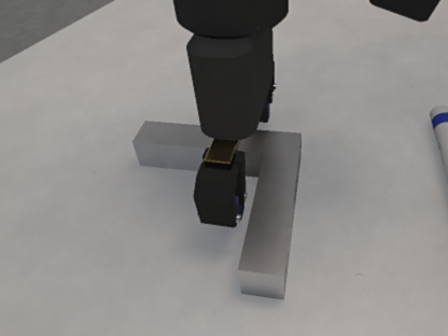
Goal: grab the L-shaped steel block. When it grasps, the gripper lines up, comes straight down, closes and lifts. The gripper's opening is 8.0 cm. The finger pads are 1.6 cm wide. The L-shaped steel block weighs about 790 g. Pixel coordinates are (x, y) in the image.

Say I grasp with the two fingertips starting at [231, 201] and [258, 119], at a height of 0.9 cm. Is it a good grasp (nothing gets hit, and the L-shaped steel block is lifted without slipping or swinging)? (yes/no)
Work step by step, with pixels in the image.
Way in: clear.
The fingers overlap it by 1.5 cm from their tips.
Width at the pads: 2.2 cm
Once gripped, the pads press on it head-on.
Weight: about 790 g
Center of mass: [238, 175], 2.1 cm horizontally from the middle of where it's gripped
The pads can hold that.
Answer: yes
